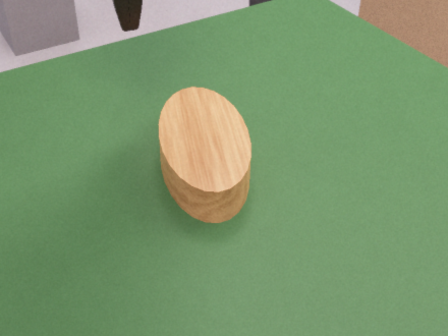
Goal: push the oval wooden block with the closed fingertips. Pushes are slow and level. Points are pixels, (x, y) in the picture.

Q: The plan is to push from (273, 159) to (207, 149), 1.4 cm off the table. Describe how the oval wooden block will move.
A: It slides along with almost no turn.
